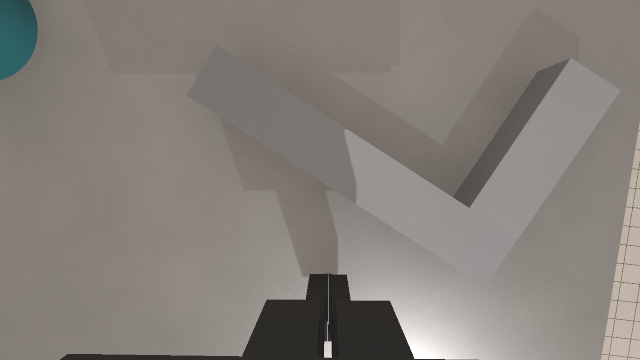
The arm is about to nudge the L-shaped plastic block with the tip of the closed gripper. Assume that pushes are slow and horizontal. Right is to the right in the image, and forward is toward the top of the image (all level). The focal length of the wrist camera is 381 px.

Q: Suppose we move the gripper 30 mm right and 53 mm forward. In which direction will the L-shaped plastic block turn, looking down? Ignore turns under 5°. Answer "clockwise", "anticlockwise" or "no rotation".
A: no rotation
